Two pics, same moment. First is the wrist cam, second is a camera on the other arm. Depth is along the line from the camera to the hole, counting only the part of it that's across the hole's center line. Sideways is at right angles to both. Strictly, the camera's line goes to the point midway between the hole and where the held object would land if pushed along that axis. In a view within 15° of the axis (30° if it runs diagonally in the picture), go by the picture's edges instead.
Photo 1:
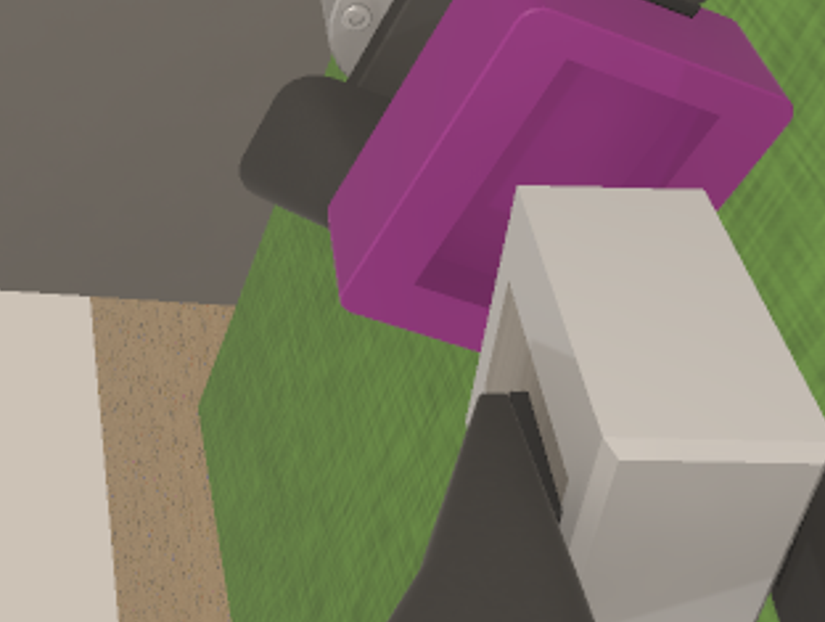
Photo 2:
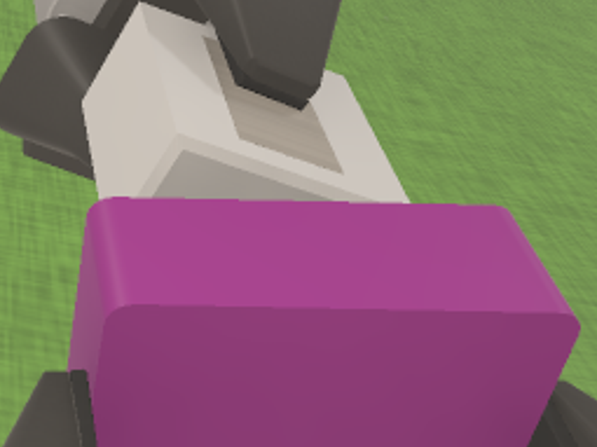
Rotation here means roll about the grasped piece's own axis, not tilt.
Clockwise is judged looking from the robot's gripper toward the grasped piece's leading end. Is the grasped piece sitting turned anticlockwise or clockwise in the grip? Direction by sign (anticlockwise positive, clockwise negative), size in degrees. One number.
-2

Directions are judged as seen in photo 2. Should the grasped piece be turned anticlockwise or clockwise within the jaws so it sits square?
Clockwise

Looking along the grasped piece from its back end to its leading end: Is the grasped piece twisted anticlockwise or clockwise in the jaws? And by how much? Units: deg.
Clockwise, 2 degrees

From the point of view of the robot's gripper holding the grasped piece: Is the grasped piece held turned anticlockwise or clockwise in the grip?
Clockwise
